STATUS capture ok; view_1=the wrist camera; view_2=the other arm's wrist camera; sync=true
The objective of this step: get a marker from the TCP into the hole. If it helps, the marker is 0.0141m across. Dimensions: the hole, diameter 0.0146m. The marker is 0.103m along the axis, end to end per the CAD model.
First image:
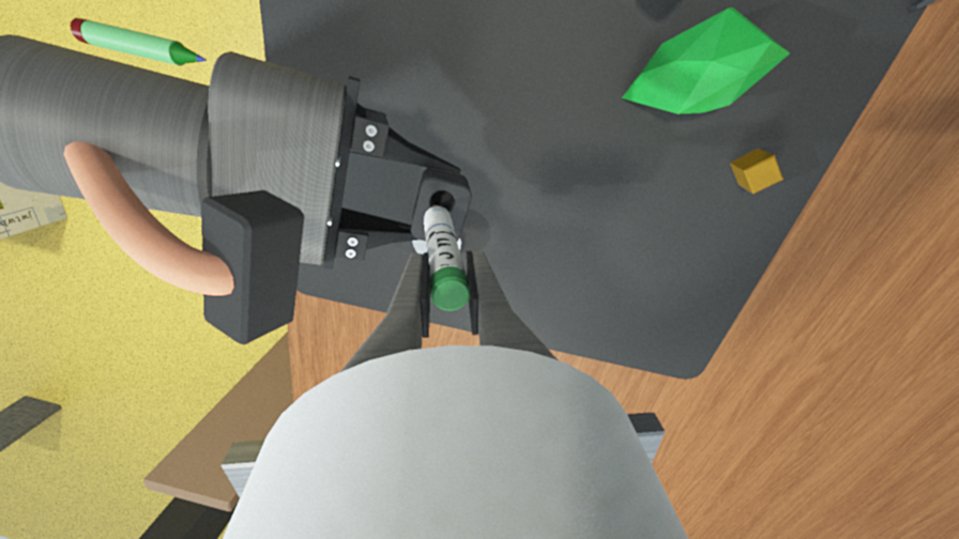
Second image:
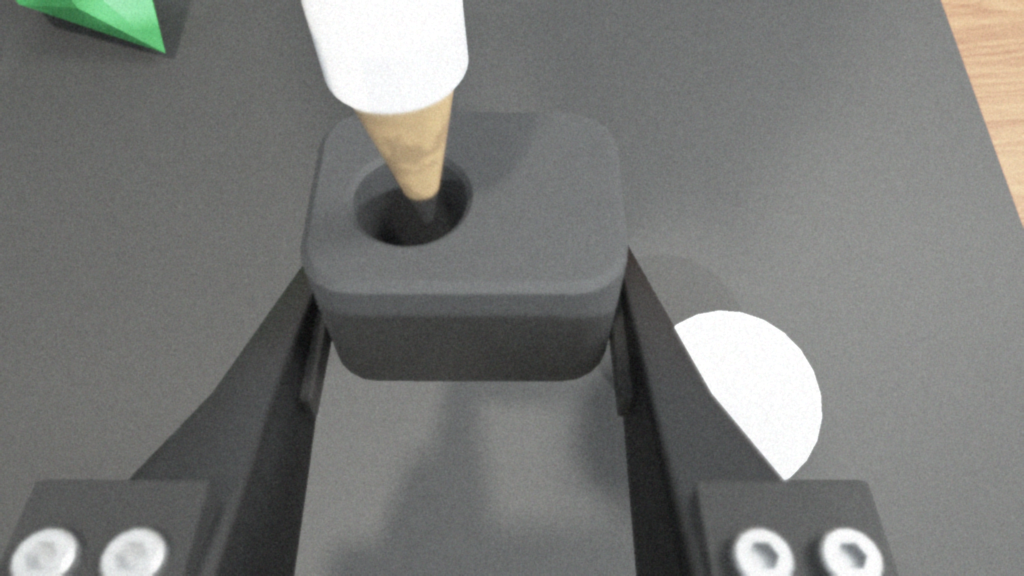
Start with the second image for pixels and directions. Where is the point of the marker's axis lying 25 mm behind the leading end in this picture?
[394, 52]
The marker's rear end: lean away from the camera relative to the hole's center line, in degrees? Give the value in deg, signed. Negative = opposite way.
2
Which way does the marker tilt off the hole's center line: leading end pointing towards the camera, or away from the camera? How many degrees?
Towards, 2°
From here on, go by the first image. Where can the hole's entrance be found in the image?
[442, 202]
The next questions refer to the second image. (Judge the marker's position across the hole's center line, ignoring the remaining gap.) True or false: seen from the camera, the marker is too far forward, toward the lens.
True
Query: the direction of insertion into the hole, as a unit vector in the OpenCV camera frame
[-0.01, 0.55, 0.84]
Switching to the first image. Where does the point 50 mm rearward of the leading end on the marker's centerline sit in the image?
[440, 238]
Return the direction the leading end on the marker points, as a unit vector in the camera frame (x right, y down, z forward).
[-0.17, -0.47, 0.87]
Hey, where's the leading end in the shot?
[435, 205]
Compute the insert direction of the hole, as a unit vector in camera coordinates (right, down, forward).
[-0.12, -0.50, 0.86]
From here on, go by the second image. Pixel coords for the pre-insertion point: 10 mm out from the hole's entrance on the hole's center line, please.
[400, 140]
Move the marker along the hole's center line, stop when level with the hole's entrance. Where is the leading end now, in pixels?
[427, 220]
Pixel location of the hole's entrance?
[409, 196]
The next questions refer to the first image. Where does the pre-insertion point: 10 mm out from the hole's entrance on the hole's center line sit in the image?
[443, 208]
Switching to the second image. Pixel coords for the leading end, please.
[427, 218]
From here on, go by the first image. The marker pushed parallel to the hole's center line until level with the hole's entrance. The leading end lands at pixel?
[435, 205]
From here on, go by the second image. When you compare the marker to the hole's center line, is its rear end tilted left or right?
Left
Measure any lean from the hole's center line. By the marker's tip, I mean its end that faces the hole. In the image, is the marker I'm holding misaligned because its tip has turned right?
Yes
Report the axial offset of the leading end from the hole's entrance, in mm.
0.4 mm
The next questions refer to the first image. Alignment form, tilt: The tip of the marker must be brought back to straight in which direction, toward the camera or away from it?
The tip must be brought back 2° toward the camera.
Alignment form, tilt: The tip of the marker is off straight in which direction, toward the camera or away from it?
The tip is off straight by 2° away from the camera.
